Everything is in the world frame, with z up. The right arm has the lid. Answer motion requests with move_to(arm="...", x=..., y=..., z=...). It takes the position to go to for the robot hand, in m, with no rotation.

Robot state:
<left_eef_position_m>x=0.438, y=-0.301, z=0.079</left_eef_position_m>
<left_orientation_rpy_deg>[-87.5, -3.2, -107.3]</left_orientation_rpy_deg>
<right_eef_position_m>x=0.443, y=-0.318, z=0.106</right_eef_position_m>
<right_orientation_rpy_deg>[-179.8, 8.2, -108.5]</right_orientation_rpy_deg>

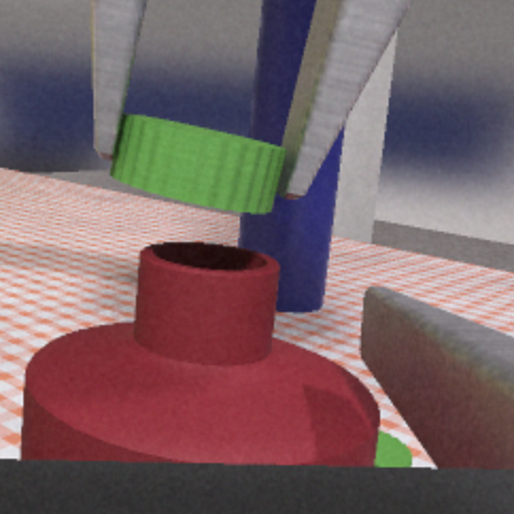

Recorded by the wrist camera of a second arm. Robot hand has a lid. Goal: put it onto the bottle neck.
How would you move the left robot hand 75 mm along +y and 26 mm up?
move_to(arm="left", x=0.438, y=-0.226, z=0.105)
